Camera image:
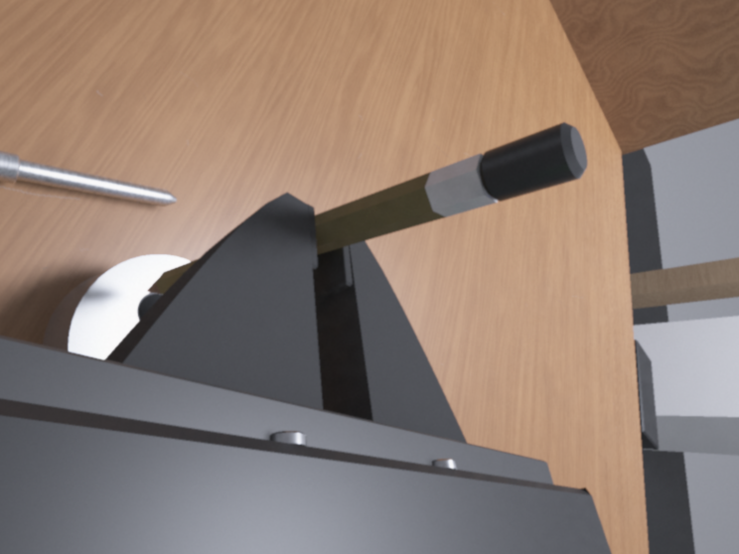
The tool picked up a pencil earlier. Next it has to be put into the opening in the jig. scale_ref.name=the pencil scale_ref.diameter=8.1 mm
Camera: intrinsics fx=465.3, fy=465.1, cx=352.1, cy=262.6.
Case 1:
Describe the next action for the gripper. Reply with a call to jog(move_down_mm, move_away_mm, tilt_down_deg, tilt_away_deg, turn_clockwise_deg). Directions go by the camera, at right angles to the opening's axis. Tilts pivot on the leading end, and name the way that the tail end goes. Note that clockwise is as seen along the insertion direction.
jog(7.5, 4.4, 0, 0, 0)
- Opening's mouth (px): (157, 311)
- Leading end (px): (147, 290)
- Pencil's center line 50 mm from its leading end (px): (233, 262)
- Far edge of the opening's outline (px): (173, 306)
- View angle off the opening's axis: 26 degrees
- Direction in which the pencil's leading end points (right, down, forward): [-0.73, 0.18, 0.66]
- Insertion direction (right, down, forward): [-0.73, 0.19, 0.66]
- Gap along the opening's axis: 8 mm
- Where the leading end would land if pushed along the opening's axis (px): (138, 294)
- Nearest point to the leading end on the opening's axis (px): (167, 308)
